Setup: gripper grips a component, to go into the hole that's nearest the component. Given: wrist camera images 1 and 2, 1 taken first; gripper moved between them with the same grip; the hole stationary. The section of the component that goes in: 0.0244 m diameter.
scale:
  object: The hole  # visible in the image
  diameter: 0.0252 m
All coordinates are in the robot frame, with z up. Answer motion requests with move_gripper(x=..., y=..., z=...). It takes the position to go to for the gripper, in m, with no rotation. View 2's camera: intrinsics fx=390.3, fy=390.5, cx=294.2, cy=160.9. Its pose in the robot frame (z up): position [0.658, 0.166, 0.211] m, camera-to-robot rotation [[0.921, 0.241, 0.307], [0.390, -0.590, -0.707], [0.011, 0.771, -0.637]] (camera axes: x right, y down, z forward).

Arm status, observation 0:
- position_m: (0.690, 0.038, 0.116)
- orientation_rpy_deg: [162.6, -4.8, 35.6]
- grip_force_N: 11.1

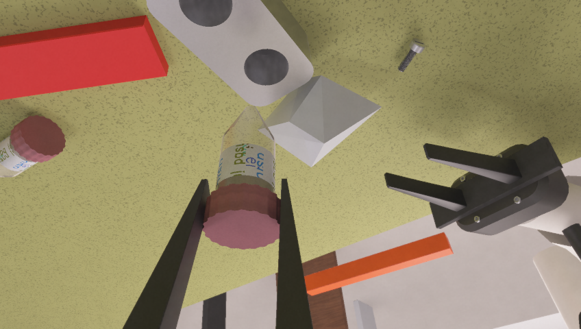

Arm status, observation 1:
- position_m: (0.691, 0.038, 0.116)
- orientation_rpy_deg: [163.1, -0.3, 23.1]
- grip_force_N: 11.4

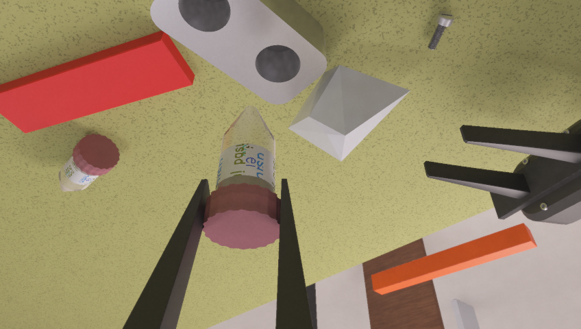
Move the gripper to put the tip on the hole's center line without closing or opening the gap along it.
move_gripper(x=0.703, y=0.043, z=0.116)

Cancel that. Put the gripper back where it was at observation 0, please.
move_gripper(x=0.690, y=0.038, z=0.116)

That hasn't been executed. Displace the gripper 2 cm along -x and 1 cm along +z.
move_gripper(x=0.671, y=0.038, z=0.126)
